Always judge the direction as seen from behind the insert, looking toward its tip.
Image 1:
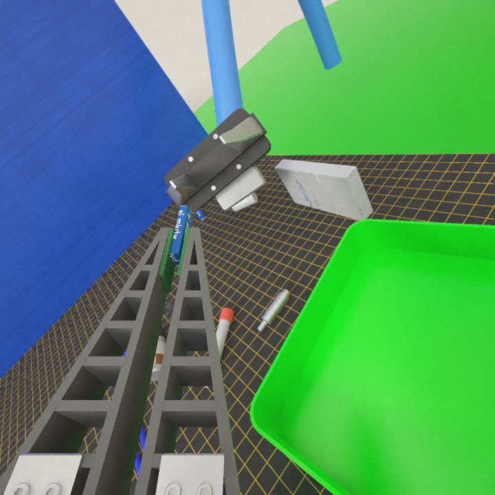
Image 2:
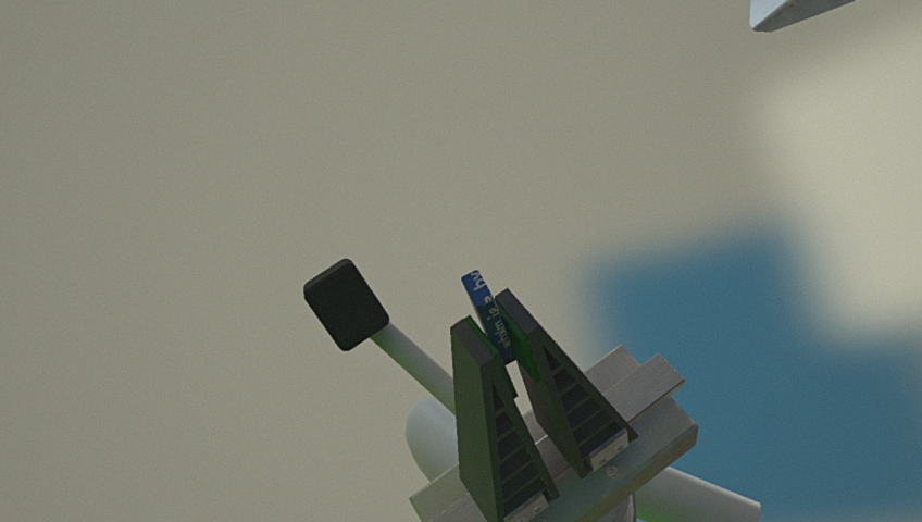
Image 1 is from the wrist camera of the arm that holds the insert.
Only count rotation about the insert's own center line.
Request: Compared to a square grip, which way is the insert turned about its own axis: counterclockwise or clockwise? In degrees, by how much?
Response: Counterclockwise, 9.2 degrees
